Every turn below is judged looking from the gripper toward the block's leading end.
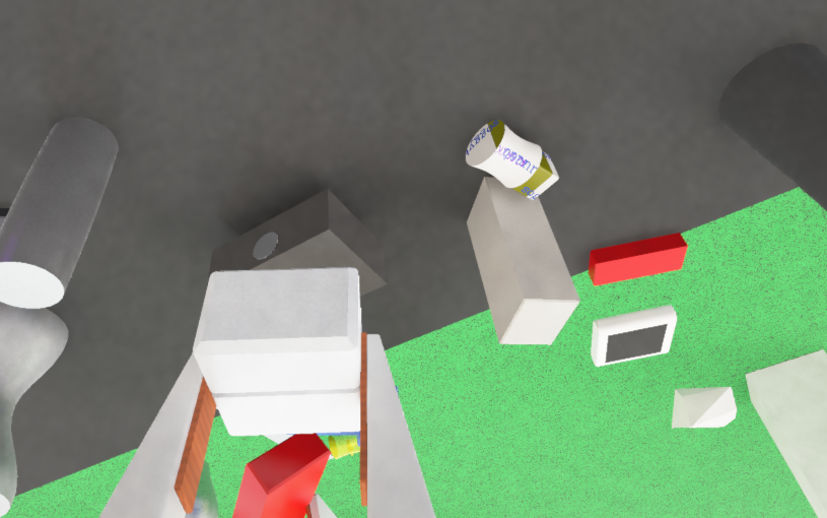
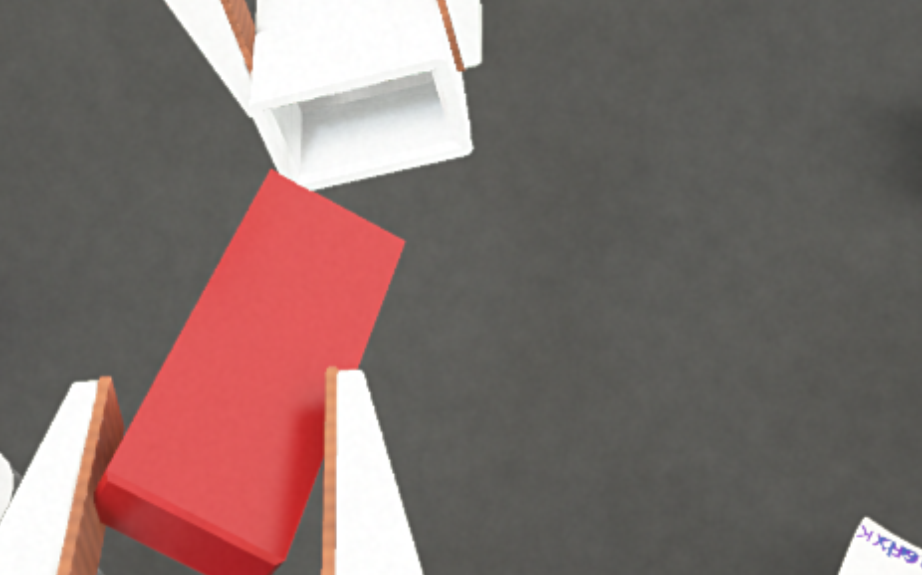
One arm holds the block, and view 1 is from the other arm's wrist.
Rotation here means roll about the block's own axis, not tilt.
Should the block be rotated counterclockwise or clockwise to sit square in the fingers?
counterclockwise
